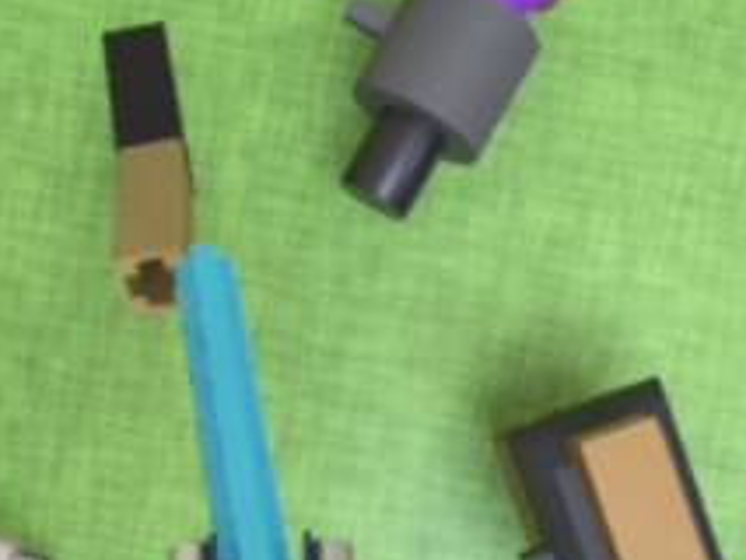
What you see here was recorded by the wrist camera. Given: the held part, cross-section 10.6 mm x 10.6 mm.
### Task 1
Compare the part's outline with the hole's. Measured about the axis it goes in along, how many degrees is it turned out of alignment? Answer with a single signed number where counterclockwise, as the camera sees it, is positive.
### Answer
-11.3 degrees

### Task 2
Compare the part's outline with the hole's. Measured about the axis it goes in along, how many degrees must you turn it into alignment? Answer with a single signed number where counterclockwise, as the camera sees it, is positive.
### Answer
+11.3 degrees

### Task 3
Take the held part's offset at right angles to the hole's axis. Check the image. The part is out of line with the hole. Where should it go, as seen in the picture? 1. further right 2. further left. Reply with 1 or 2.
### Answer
2

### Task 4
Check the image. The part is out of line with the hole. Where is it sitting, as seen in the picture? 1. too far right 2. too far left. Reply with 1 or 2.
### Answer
1

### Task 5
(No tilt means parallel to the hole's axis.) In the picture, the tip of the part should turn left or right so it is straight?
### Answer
right

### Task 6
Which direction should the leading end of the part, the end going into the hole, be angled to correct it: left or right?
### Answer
right

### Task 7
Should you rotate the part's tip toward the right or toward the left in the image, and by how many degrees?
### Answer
Toward the right, 5.4°

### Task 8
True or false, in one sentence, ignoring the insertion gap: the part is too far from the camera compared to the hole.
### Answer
False, it is not too far from the camera.

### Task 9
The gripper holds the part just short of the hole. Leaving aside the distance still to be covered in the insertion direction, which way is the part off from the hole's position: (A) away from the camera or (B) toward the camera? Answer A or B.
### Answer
B

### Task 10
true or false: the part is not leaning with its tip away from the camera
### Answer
true

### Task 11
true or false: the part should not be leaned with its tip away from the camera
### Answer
false
